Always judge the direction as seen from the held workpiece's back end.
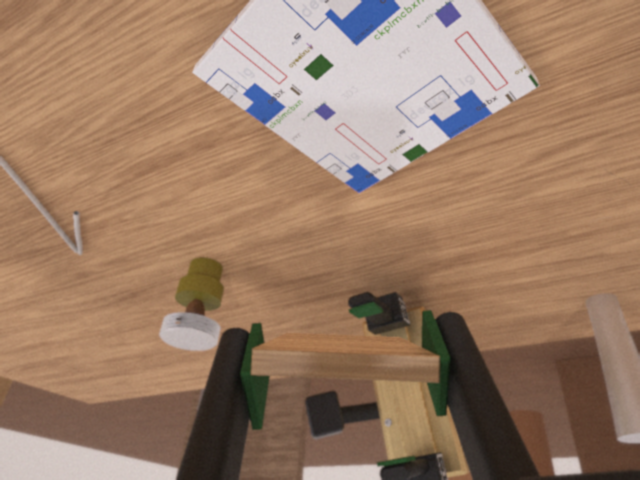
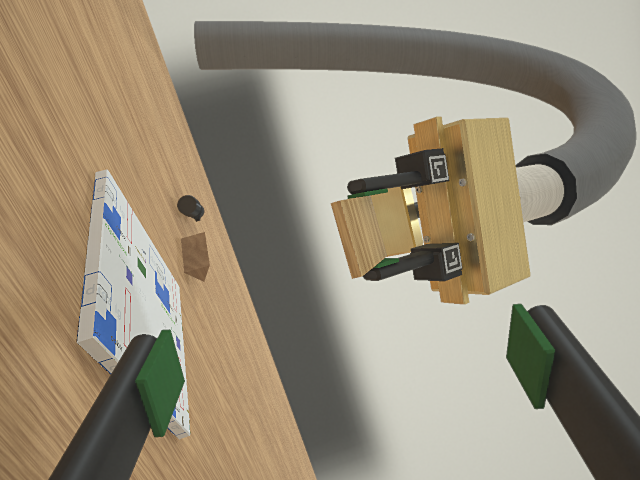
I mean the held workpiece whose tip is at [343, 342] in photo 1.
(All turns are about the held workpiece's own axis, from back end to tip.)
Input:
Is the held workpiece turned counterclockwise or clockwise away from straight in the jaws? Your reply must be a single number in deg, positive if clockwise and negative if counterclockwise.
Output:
6.4
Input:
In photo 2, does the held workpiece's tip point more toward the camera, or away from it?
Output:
Toward
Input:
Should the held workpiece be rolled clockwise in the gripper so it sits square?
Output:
No
